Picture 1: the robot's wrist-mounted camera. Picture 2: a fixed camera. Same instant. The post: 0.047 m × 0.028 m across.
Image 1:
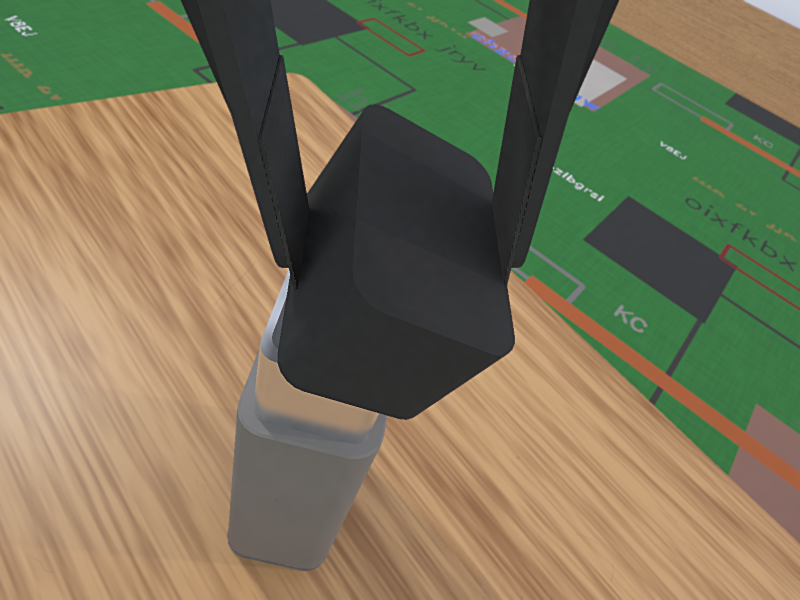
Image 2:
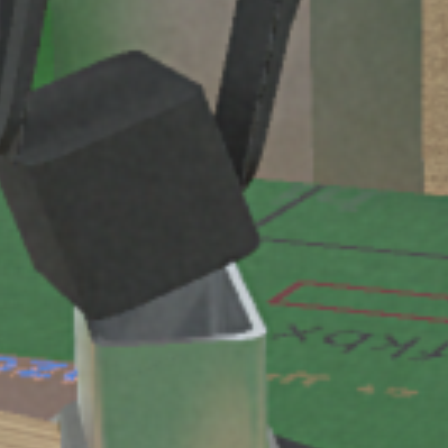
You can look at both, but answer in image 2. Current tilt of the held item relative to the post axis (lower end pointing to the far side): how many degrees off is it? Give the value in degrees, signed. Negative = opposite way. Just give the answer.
1

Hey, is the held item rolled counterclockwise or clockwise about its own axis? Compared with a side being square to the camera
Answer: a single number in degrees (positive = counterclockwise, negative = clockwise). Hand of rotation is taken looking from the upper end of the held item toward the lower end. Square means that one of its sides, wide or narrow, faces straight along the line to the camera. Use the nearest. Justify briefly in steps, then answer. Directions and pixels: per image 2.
Across its lower end, its midline runs from [60, 293] to [228, 217]
Square to the camera, that would run from [57, 290] to [231, 220]
So it's rolled about 9° counterclockwise
So: 9

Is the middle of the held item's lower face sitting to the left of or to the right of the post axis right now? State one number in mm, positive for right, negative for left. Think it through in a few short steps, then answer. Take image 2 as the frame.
Lower end at [144, 255], post at [165, 301]
Gap along the axis ≈ 6.1 mm
Pushed straight on, it lands at [146, 290]
Its miss has a component of 19.4 px left
Scale that way ≈ 6.02 px/mm
Offset = 19.4 / 6.02 = 3.2 mm
So: -3.2

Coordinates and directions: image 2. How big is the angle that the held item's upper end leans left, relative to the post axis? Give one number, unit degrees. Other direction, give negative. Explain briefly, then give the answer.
Lower end at [144, 255]
20 mm back along its center line: [101, 146]
If it were straight, that would be at [140, 138]
The difference has a component of 39.3 px left
At about 6.09 px/mm, that's 39.3 / 6.09 = 6.5 mm
Its upper end leans asin(6.5 / 20) = 19° that way, so its lower end points right
So: 19

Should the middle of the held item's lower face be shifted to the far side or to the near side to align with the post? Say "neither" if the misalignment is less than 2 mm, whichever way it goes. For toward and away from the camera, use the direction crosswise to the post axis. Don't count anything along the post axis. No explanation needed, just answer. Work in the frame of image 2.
near side

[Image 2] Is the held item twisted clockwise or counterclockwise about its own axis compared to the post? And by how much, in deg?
counterclockwise, 9°

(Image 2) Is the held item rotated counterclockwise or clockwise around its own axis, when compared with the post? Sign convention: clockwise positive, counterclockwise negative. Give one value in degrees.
-9

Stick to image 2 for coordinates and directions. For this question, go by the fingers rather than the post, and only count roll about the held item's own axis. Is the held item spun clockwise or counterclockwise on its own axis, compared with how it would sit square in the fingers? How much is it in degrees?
0°
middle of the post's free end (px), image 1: [347, 290]
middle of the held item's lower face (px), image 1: [358, 298]
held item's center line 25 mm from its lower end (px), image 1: [427, 226]
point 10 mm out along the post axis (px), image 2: [163, 243]
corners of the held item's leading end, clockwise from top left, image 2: [27, 263], [189, 190], [270, 247], [95, 326]
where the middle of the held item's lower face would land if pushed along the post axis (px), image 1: [353, 316]

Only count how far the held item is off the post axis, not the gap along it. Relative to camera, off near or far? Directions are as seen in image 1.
Near

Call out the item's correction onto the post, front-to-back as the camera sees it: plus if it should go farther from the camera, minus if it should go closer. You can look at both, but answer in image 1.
+6.9 mm

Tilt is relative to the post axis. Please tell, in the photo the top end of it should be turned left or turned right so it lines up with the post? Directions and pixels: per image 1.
left

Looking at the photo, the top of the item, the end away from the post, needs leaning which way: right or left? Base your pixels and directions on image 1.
left
